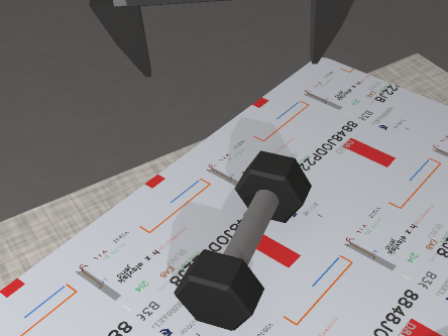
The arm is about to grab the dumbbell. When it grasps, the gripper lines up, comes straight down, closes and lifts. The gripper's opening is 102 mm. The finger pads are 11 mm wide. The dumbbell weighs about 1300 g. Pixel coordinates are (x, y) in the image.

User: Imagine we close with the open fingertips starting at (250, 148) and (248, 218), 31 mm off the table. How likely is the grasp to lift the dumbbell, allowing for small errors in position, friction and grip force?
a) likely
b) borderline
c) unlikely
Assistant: c
